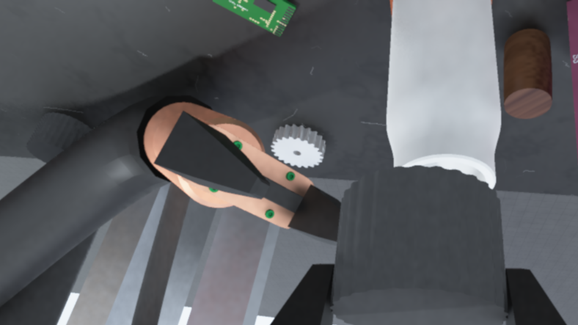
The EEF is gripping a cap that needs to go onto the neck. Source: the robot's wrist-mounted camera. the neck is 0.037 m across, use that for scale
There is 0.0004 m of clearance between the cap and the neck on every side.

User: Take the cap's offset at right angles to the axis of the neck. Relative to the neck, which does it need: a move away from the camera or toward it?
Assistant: away
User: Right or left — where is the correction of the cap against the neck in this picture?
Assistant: Right
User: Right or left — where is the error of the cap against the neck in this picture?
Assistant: Left
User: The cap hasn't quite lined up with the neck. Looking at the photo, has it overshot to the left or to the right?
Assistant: It has overshot to the left.
